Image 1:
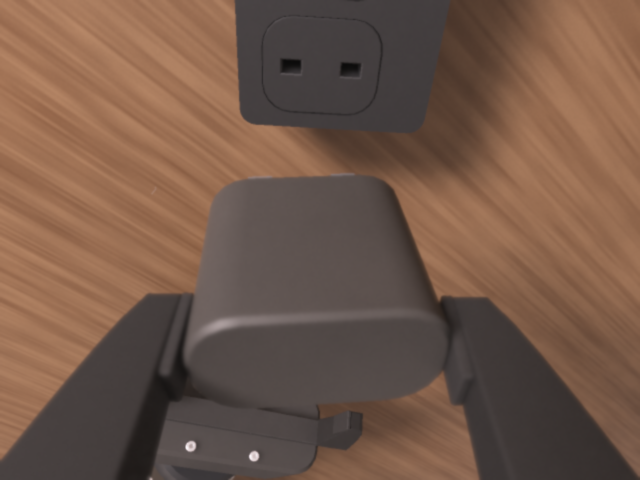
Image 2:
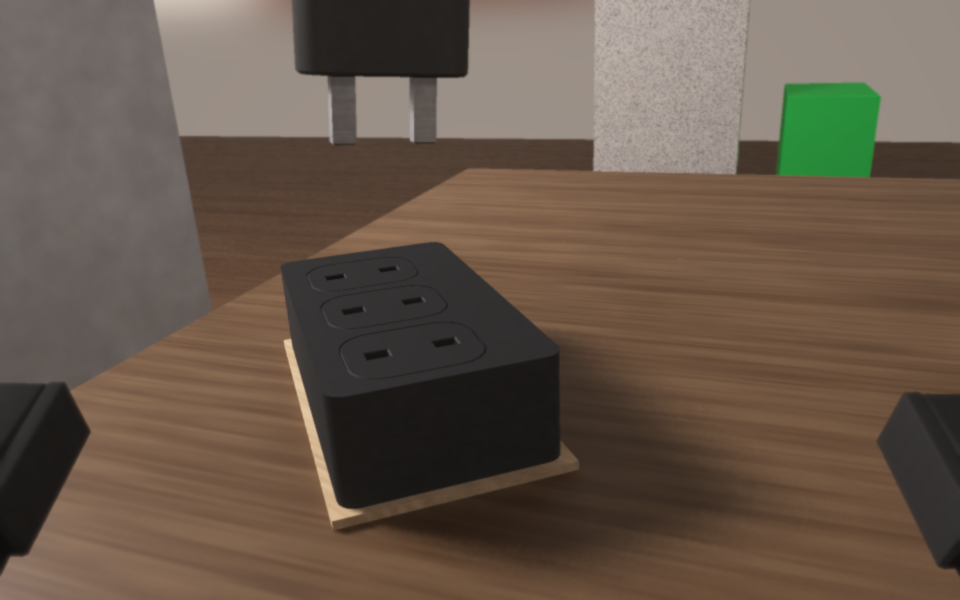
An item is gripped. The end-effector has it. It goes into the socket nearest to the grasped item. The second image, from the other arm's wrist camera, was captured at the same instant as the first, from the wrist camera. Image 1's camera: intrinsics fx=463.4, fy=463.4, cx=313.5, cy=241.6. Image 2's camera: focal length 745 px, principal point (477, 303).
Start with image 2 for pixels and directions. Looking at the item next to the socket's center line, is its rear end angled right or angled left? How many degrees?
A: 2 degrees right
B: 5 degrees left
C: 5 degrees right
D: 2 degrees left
C
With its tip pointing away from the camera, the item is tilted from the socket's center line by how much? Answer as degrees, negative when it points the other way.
-1
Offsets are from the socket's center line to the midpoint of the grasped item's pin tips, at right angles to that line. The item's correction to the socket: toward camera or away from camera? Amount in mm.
Away from camera, 9.8 mm.
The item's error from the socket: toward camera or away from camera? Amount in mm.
Toward camera, 9.8 mm.
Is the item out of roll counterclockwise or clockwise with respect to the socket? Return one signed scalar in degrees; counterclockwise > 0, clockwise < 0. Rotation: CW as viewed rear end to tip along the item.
3
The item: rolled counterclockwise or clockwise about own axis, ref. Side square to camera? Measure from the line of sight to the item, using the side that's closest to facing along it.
Counterclockwise
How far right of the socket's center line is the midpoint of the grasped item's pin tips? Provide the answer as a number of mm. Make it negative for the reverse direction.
-2.8
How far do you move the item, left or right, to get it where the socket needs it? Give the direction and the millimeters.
2.8 mm right
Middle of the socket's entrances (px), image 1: (321, 68)
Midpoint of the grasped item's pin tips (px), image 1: (301, 180)
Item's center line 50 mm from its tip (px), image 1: (315, 318)
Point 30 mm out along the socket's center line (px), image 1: (321, 99)
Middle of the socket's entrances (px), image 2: (412, 348)
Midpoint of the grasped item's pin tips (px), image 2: (383, 143)
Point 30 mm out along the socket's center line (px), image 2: (404, 256)
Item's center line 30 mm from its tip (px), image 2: (382, 24)
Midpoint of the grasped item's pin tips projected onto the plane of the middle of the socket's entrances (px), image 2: (403, 362)
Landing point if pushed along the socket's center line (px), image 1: (306, 92)
